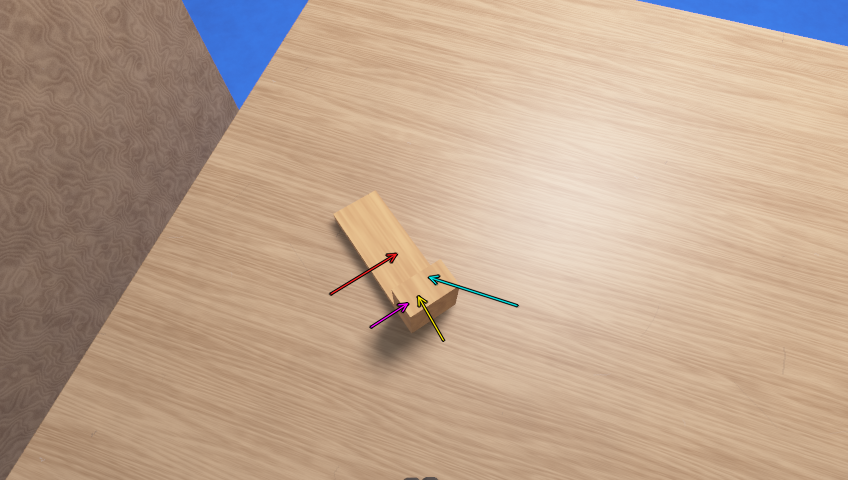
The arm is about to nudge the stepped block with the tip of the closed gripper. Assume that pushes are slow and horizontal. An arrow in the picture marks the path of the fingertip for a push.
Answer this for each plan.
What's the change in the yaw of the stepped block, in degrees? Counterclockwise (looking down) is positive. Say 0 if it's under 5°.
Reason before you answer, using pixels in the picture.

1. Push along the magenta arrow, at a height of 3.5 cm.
Center of mass: [405, 272]
Path: [371, 327] to [407, 303]
Looking along the push, its line passes 2.7 cm right of the center of mass.
Pushing on the right turns it counterclockwise.
Answer: 8
